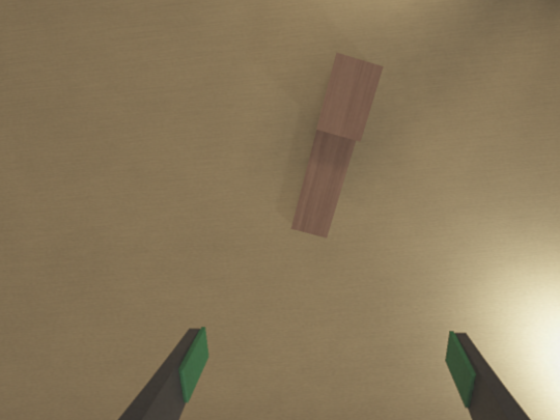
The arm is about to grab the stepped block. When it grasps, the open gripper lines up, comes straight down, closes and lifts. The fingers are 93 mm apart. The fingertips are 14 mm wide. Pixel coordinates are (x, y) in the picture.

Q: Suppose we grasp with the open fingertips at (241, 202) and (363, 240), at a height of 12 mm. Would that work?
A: No
